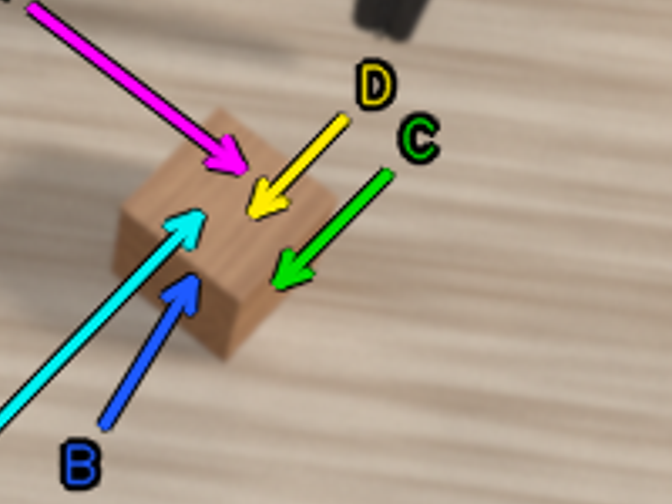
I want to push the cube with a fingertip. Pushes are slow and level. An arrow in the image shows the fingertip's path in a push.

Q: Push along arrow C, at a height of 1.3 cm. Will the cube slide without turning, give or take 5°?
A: No
